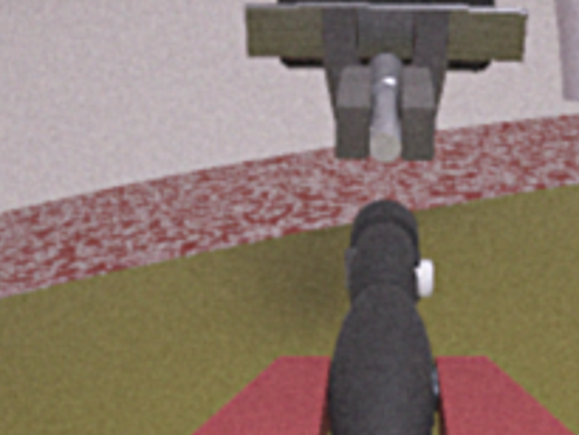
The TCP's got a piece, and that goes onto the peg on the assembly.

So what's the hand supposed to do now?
It's lined up and straight, so guide it straight on.
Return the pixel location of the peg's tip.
(385, 147)
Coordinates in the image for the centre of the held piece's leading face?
(384, 230)
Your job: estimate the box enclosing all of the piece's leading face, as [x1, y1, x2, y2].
[351, 199, 418, 261]
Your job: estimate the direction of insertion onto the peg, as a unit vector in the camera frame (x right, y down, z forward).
[0.01, -0.51, 0.86]
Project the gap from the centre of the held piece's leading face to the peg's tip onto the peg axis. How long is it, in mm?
Hard to tell from this far: probably 53 to 76 mm. A closer look would help.
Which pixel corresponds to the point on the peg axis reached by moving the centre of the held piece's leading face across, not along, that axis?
(384, 230)
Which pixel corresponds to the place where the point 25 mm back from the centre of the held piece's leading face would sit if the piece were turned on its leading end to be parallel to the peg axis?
(384, 284)
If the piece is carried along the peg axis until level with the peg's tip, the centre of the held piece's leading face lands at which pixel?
(385, 147)
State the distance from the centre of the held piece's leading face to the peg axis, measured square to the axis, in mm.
0.0
